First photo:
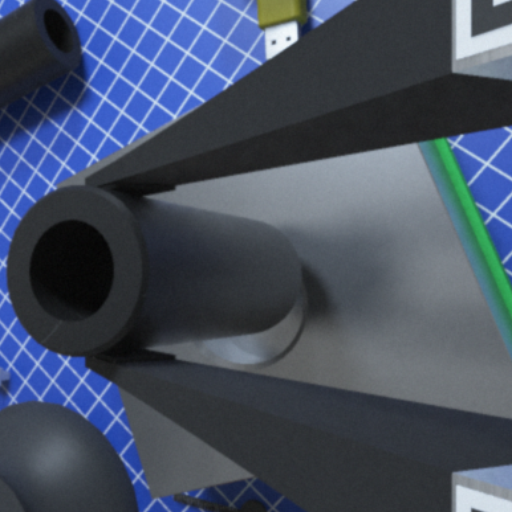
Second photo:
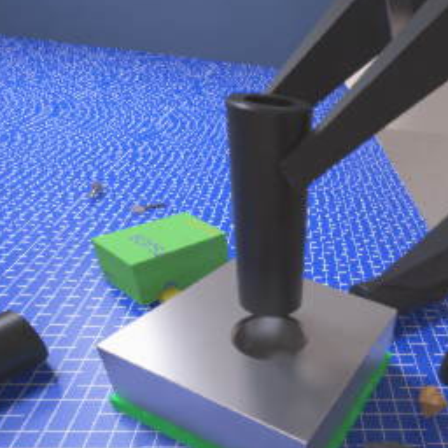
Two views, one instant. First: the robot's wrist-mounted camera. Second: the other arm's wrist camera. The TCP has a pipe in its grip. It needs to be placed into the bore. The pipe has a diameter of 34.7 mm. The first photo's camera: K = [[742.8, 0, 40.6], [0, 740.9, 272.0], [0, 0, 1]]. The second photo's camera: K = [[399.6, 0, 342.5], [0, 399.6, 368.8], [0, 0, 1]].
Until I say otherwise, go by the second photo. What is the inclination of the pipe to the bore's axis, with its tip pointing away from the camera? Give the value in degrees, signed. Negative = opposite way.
-1
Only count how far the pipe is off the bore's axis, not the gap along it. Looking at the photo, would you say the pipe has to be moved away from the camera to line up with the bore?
No
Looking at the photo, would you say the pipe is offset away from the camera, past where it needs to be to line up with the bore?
Yes
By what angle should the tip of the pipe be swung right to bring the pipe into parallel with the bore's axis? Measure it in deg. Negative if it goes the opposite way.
1
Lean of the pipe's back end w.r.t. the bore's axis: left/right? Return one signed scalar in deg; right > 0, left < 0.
1
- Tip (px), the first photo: (243, 276)
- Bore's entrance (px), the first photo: (240, 304)
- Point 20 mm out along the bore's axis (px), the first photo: (214, 306)
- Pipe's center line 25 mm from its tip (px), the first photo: (208, 275)
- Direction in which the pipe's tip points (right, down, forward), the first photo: [0.60, 0.02, 0.80]
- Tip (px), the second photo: (270, 299)
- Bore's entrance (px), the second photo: (270, 334)
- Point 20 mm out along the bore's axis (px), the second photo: (269, 304)
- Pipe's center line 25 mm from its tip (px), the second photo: (270, 256)
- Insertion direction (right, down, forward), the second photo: [-0.11, 0.73, 0.68]
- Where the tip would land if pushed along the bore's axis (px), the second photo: (271, 322)
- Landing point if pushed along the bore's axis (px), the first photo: (262, 276)
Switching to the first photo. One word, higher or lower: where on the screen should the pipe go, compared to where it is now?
lower
